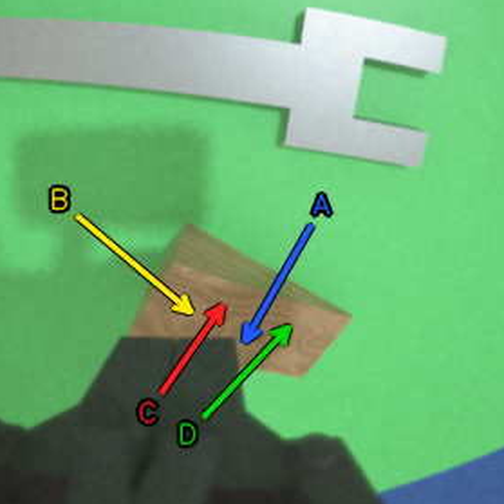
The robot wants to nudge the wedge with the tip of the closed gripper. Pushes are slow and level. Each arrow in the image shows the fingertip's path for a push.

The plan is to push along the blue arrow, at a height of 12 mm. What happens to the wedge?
It slides, and turns clockwise by about 40° (seen from above).
